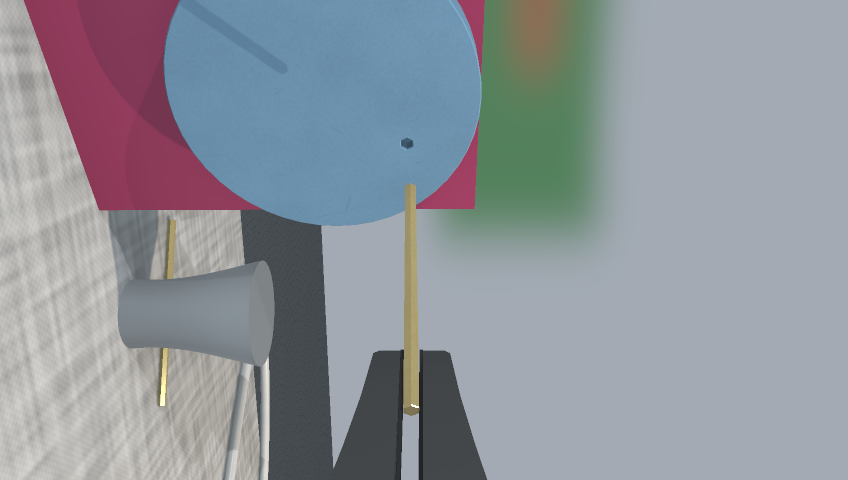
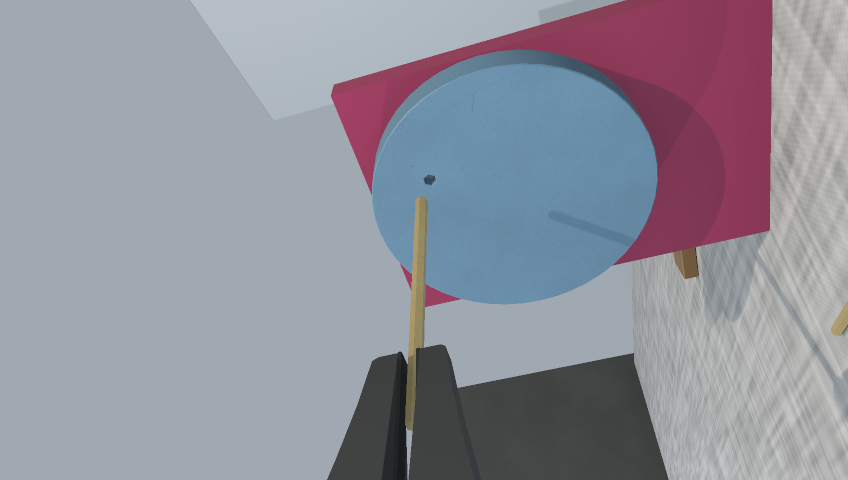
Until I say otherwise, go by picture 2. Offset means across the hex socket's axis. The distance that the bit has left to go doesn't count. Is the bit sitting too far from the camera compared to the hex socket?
No

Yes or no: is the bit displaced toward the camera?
Yes

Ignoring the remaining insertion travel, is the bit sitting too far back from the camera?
No.

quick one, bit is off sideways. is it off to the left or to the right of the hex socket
to the left
